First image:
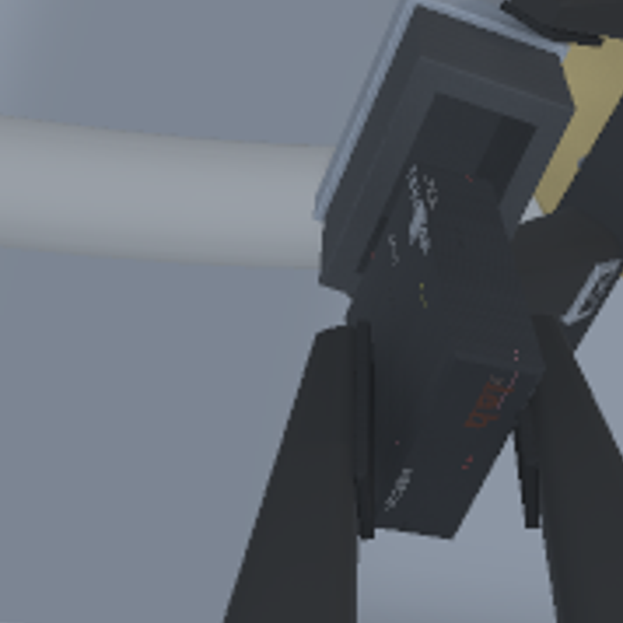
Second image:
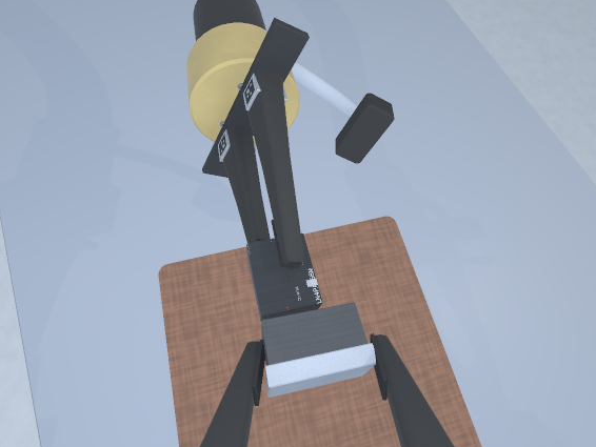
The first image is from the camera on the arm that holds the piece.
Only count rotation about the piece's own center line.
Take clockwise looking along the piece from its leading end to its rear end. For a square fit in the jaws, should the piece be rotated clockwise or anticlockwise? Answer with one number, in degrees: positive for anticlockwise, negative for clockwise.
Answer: -24.6
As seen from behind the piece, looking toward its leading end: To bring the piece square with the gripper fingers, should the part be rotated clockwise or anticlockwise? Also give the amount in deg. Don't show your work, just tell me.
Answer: 24.6° anticlockwise
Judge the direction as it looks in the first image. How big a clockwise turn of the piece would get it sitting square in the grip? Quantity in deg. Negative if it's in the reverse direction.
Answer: -24.6
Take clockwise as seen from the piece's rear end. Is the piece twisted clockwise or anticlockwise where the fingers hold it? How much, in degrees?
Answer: 24.6° clockwise
